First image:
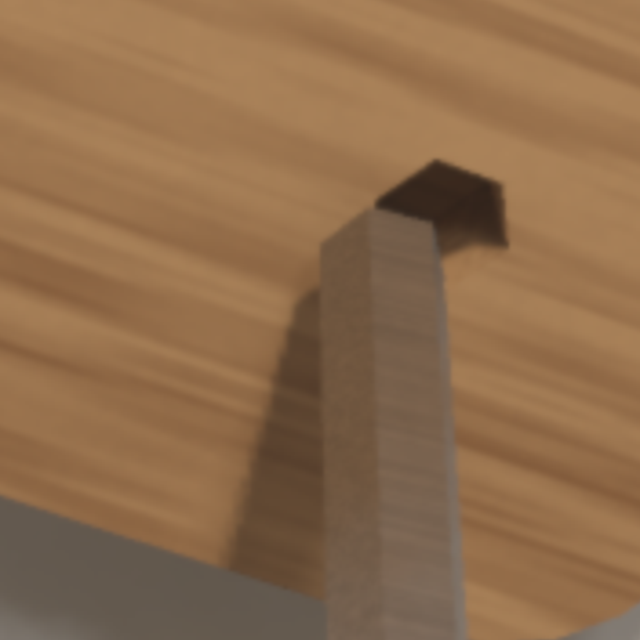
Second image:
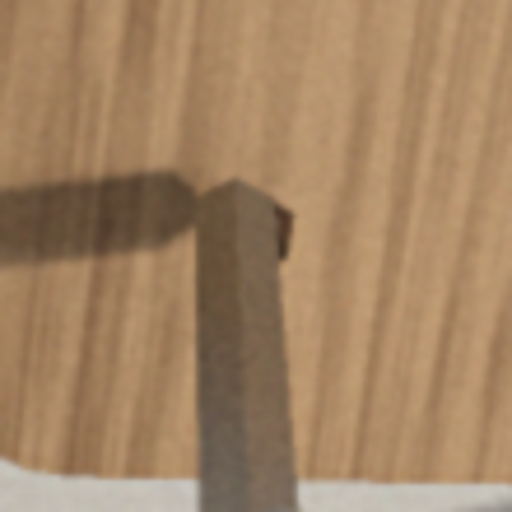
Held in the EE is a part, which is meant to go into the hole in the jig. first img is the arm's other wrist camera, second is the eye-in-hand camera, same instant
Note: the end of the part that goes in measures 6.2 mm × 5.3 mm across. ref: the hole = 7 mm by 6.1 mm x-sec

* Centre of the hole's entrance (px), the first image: [442, 224]
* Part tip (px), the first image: [382, 255]
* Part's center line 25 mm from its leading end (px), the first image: [396, 593]
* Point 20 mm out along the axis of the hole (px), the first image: [495, 436]
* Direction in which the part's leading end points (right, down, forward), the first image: [-0.01, -0.64, 0.77]
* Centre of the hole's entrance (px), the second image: [248, 234]
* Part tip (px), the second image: [234, 215]
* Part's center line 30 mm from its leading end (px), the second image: [245, 474]
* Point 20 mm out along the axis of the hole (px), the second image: [302, 403]
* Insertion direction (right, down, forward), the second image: [-0.14, -0.32, 0.94]
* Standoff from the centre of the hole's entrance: 2 mm
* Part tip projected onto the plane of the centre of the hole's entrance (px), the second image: [229, 200]
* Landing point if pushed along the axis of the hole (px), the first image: [377, 236]

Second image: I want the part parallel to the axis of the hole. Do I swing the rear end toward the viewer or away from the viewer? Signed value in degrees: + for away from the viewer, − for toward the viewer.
+4

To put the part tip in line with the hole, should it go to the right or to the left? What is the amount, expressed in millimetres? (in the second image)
Right, 1 mm

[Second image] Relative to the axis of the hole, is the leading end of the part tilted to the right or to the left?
Right

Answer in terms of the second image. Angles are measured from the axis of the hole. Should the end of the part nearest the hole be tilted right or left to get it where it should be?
left

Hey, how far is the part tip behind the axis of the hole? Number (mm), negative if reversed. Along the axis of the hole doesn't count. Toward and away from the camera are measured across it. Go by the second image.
-3

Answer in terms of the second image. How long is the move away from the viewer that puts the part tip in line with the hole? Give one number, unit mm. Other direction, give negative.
+3

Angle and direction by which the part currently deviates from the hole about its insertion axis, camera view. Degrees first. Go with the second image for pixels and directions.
7° counterclockwise

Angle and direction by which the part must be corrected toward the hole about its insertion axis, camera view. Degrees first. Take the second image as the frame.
7° clockwise

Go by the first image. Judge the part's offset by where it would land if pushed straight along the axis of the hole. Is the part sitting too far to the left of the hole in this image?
Yes
